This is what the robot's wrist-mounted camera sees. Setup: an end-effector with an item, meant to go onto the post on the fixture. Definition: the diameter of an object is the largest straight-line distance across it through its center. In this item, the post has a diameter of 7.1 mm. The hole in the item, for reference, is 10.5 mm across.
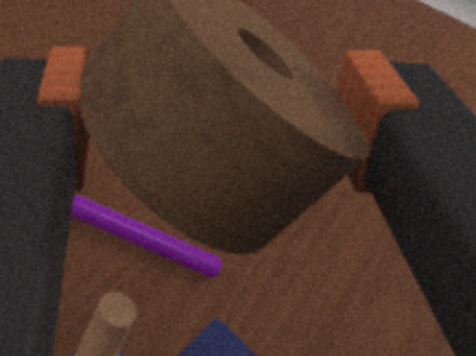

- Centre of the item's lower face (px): (176, 145)
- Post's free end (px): (118, 308)
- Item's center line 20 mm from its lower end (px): (260, 57)
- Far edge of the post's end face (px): (124, 294)
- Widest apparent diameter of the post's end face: 40 px
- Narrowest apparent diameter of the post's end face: 32 px
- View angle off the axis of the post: 41°
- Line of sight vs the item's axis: 65°
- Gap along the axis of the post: 35.2 mm
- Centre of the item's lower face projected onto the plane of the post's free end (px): (110, 289)
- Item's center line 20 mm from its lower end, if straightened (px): (225, 40)
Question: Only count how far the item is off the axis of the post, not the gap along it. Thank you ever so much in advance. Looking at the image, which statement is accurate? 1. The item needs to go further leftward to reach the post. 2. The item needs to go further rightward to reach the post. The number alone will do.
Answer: 2
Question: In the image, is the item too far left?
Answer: Yes
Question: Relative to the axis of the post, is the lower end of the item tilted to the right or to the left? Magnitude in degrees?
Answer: Left, 17°
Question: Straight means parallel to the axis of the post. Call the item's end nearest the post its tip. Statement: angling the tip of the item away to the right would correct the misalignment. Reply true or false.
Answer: true
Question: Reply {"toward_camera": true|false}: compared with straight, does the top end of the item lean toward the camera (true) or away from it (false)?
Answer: {"toward_camera": false}
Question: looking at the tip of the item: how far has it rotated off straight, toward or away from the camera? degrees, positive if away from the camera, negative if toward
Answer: -7°
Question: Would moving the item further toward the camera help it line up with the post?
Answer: Yes
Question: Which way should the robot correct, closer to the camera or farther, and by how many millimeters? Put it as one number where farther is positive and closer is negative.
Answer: -2.9 mm
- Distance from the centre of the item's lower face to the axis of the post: 4.0 mm
